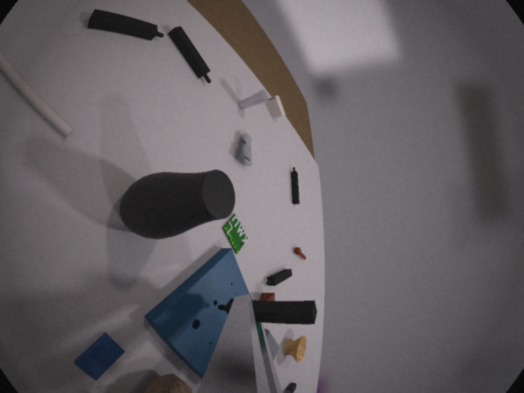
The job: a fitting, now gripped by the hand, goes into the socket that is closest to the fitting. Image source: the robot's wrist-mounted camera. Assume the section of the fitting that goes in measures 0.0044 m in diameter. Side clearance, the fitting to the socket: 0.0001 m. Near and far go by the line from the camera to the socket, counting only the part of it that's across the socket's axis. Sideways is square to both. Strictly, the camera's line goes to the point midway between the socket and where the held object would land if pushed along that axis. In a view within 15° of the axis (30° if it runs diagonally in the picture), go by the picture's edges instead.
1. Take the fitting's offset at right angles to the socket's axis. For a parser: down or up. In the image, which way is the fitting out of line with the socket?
down
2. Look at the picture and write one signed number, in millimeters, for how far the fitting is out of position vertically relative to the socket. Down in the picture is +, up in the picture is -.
+2.5 mm
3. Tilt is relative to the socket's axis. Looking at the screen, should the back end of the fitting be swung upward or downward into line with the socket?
downward
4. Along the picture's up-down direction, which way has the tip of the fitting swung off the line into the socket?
Downward
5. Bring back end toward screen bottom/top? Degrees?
Toward screen bottom, 5.2°
